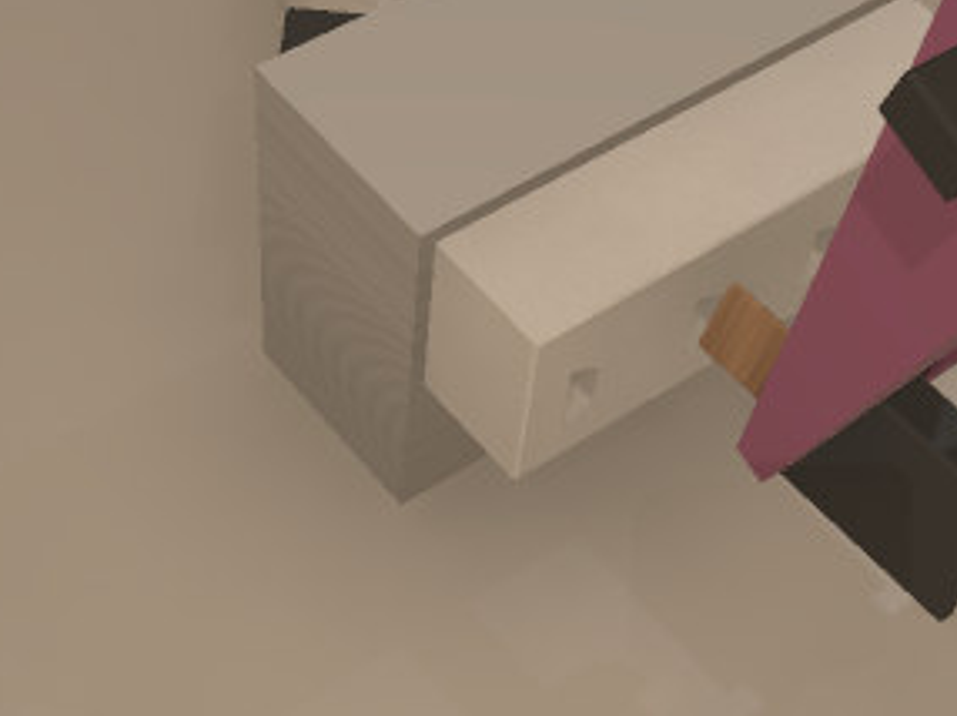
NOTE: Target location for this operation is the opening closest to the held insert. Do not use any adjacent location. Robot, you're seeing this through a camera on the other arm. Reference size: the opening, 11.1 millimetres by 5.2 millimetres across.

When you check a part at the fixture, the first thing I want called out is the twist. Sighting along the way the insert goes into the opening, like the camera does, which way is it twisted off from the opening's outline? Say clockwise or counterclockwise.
clockwise
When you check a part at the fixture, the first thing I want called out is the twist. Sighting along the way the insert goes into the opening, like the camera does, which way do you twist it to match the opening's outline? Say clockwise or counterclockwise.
counterclockwise
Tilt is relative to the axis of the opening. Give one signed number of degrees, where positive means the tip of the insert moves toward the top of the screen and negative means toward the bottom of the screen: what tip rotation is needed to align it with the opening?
2
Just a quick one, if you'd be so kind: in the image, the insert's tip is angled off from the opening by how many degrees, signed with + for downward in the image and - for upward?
+2°
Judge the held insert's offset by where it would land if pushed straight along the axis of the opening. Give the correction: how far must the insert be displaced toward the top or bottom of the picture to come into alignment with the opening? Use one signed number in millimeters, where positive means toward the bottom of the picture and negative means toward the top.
+2.6 mm
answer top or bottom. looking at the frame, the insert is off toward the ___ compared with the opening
top
